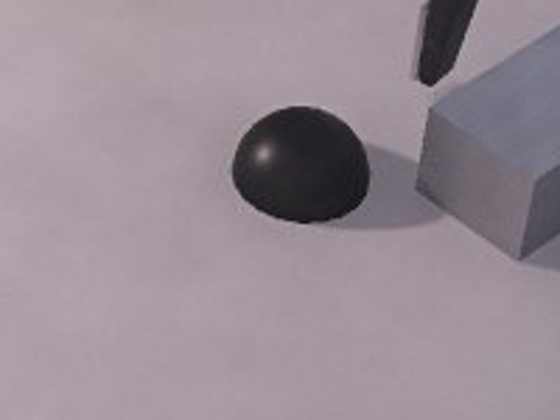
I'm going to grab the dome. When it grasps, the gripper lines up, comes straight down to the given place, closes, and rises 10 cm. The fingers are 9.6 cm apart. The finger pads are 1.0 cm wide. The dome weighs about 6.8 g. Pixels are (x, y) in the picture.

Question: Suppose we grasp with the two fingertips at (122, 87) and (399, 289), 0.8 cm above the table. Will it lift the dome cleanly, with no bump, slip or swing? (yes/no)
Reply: no
